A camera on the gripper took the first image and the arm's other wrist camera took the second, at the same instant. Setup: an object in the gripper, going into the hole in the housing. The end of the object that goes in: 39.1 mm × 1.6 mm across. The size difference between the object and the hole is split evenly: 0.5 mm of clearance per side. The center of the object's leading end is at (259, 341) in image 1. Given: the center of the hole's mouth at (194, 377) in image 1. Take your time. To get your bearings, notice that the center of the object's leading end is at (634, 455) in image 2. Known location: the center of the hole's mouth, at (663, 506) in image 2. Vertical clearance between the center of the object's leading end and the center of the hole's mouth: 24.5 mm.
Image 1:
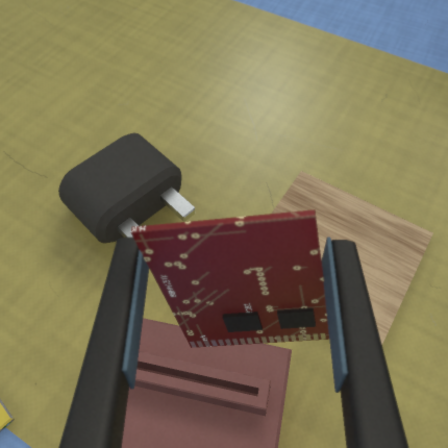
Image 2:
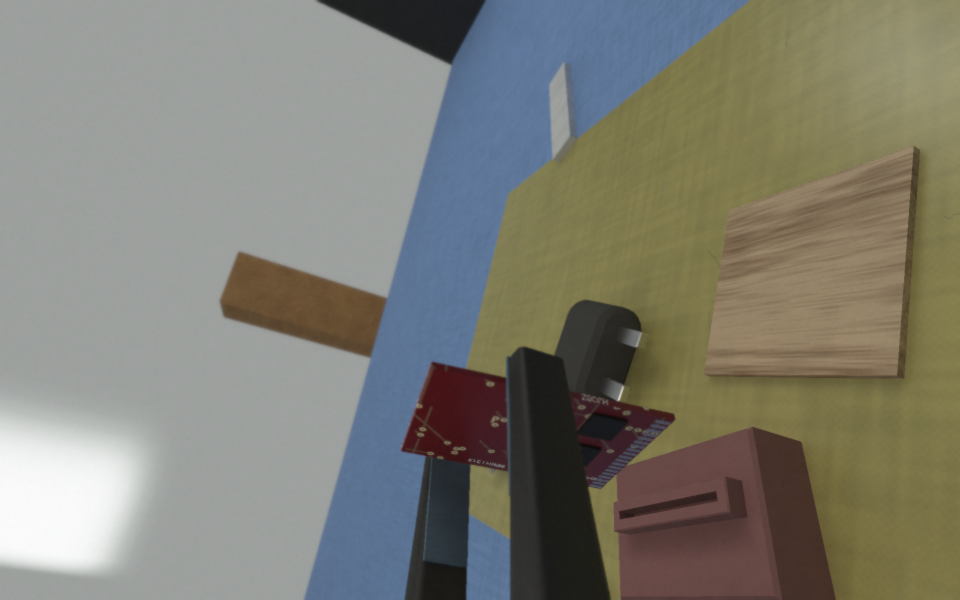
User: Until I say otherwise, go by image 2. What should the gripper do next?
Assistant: Tilt the object's rear end 2° toward the top of the picture and 10° nearer to the camera, pivoting on its leading end. Turn it 11° clockwise, as seen from its rear end. Move the object 11.2 mm toward the bottom of the picture and 15.8 mm further from the camera. Then slide it straight in.
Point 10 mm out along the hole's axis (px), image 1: (192, 366)
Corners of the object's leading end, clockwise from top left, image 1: (191, 342), (330, 333), (330, 339), (191, 348)
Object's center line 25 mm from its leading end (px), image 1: (245, 295)
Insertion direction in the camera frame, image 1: [0.00, 0.67, 0.74]
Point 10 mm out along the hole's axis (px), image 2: (634, 500)
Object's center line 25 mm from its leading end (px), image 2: (540, 436)
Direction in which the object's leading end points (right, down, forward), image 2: [0.96, 0.23, 0.15]
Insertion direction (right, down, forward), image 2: [0.90, 0.30, 0.31]
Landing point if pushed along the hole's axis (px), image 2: (709, 474)
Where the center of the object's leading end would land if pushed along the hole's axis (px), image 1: (256, 372)
